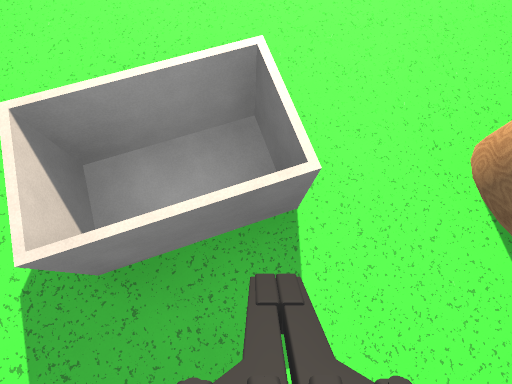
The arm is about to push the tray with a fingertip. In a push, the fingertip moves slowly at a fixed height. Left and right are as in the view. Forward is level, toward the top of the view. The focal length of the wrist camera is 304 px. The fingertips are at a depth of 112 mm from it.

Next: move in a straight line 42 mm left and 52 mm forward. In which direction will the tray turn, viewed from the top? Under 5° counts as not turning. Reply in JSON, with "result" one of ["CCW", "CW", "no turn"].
{"result": "no turn"}
